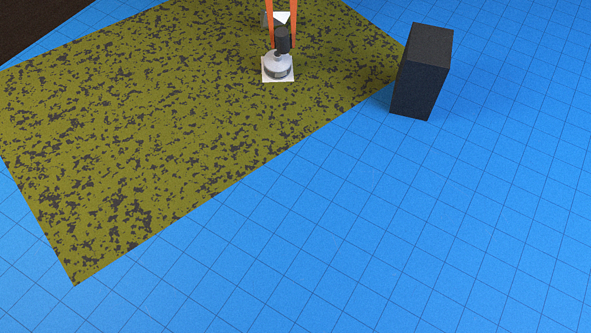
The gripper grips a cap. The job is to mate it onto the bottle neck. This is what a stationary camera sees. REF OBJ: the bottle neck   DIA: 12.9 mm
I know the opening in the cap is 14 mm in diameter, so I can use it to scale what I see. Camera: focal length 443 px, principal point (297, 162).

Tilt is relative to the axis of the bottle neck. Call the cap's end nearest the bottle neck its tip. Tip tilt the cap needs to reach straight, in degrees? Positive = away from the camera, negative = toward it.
+6°
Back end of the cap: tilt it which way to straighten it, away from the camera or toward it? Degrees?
Toward the camera, 6°
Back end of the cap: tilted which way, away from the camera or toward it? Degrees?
Away from the camera, 6°
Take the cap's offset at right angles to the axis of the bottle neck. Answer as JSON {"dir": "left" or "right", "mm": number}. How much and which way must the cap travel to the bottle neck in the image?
{"dir": "left", "mm": 8}
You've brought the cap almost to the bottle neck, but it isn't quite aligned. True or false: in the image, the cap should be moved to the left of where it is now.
True
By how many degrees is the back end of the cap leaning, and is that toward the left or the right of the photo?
7°, toward the left.
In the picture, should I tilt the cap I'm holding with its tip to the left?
Yes
